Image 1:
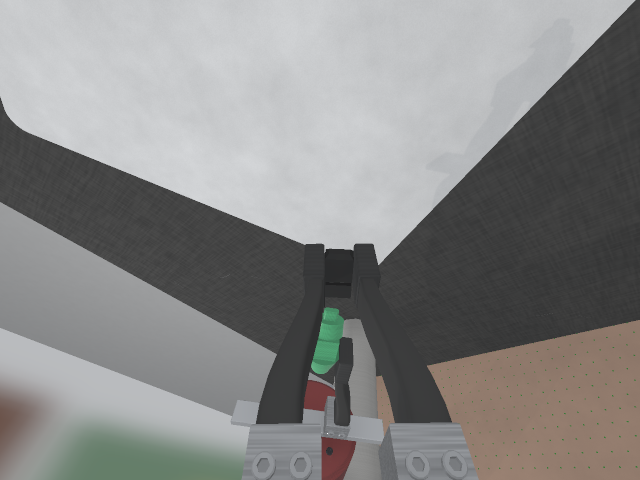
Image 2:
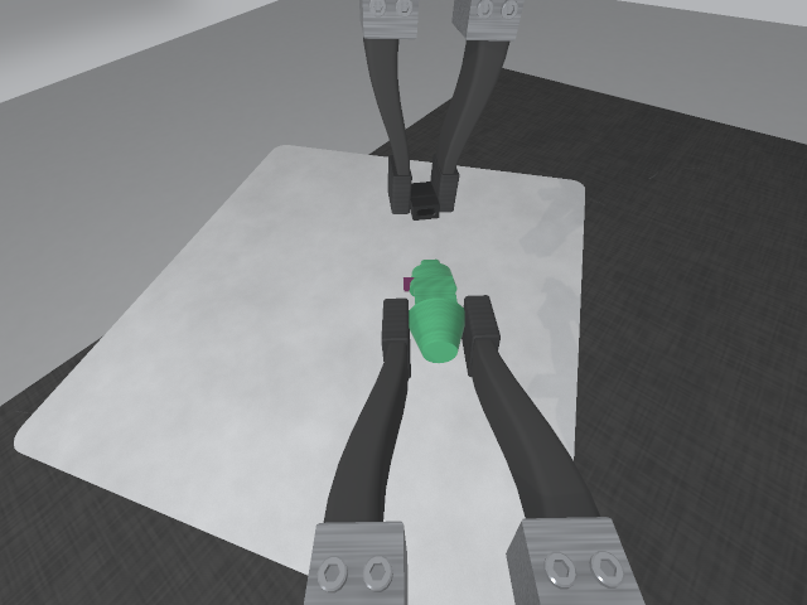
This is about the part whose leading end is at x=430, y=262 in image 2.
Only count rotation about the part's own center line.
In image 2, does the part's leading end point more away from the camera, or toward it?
away
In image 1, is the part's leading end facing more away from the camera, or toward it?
toward
